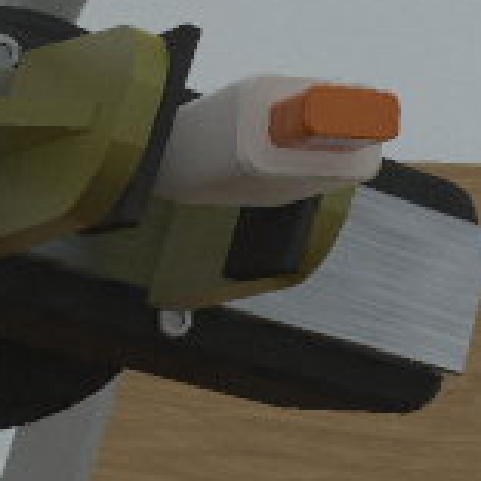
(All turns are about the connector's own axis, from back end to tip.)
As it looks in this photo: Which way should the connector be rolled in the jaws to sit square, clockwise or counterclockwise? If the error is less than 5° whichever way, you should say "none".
Clockwise
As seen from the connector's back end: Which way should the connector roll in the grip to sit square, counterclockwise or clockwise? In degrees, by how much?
Counterclockwise, 14.3°
